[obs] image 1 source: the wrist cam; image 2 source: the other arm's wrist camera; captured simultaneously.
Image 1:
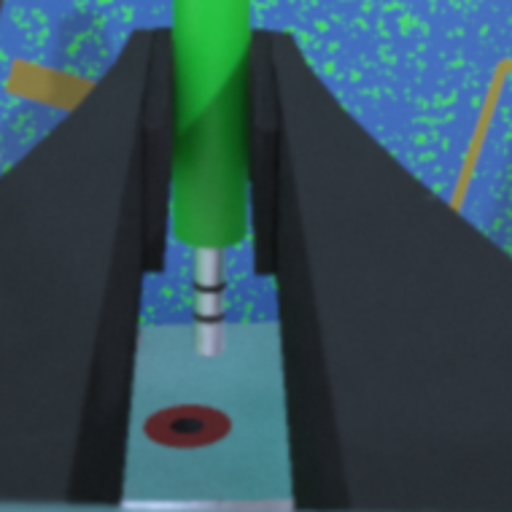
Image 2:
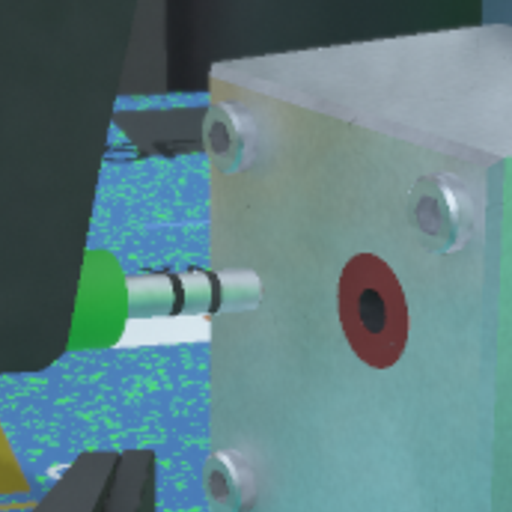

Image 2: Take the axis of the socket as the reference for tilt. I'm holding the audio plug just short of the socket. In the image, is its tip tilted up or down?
Down
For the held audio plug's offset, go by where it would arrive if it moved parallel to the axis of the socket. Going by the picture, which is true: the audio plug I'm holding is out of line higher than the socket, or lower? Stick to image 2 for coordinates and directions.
higher
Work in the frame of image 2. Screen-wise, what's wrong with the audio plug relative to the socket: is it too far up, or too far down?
It's too far up on the screen.
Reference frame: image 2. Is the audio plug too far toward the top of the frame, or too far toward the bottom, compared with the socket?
Too far toward the top
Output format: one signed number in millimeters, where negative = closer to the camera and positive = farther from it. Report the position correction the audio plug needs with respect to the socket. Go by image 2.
-1.6
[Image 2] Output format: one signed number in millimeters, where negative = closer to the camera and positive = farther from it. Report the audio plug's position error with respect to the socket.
1.6
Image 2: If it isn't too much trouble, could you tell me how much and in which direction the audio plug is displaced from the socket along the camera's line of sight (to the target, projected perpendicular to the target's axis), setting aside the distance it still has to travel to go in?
1.6 mm away from the camera
